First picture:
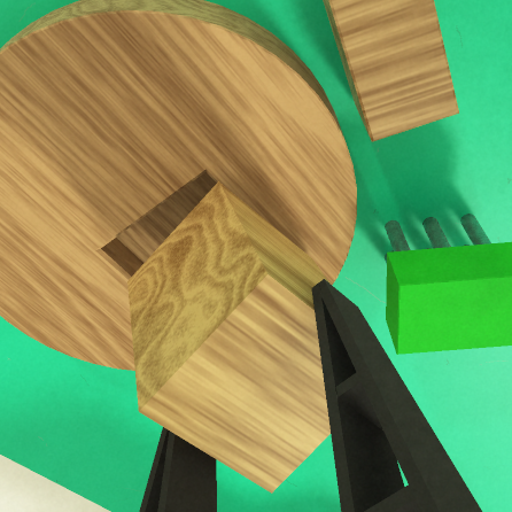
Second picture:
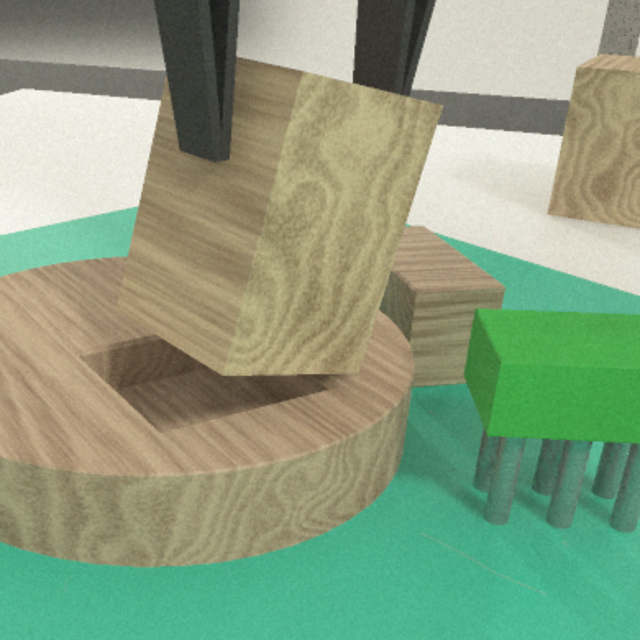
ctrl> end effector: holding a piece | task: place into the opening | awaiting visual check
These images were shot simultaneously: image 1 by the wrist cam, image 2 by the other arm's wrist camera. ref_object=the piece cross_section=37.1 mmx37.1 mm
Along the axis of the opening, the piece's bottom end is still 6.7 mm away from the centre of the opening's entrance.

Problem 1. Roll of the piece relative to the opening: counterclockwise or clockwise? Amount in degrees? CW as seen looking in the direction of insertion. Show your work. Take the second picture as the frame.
Across its leading end, its midline runs from [165, 340] to [298, 341]
Matched to the opening, that would run from [160, 336] to [304, 345]
So it's rolled about 7° counterclockwise
Final answer: 7° counterclockwise
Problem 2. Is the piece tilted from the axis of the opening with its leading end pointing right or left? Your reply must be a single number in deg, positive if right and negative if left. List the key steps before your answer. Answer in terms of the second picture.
Leading end at [235, 341]
50 mm back along its center line: [300, 95]
If it were straight, that would be at [246, 92]
The difference has a component of 56.2 px right
At about 5.36 px/mm, that's 56.2 / 5.36 = 10.5 mm
Its back end leans asin(10.5 / 50) = 12° that way, so its leading end points left
Final answer: -12
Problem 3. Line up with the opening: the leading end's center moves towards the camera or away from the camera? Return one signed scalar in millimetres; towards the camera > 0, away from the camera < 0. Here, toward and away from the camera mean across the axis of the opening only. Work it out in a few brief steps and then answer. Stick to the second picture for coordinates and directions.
The second picture: leading end at [235, 341], opening at [200, 368]
The first picture: leading end at [222, 269], opening at [197, 258]
Let g be the gap along the axis, d the offset away from the second picture's camera, and s the offset to the right in the second picture
s ≈ 7.2 mm
In the second picture it looks 5.9 mm out along the axis: 0.9 g + 0.43 d - 0.01 s = 5.9
In the first picture it looks 2.7 mm out along the axis: 0.59 g - 0.79 d - 0.18 s = 2.7
Solving: g = 6.7 mm, d = -0.1 mm
Final answer: -0.1
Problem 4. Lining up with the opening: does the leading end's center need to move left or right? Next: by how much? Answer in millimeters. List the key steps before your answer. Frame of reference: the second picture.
Leading end at [235, 341], opening at [200, 368]
Gap along the axis ≈ 6.7 mm
Pushed straight in, it lands at [234, 369]
Its miss has a component of 34.0 px right
Scale that way ≈ 4.69 px/mm
Offset = 34.0 / 4.69 = 7.2 mm
Final answer: 7.2 mm left
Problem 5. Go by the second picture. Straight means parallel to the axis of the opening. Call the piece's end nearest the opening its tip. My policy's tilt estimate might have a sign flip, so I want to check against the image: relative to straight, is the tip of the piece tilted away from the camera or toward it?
The tip is tilted toward the camera.
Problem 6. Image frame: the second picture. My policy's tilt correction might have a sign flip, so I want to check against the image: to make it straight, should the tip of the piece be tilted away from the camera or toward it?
The tip should be tilted away from the camera.
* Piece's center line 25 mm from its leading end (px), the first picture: [240, 316]
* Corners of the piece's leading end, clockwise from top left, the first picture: [218, 181], [312, 258], [225, 350], [127, 281]
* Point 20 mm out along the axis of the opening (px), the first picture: [194, 303]
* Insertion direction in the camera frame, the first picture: [-0.01, -0.47, 0.88]
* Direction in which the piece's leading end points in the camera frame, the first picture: [-0.20, -0.31, 0.93]
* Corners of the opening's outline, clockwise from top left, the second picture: [79, 352], [231, 320], [331, 386], [161, 429]
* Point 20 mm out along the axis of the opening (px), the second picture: [202, 280]
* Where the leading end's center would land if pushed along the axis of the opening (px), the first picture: [222, 255]
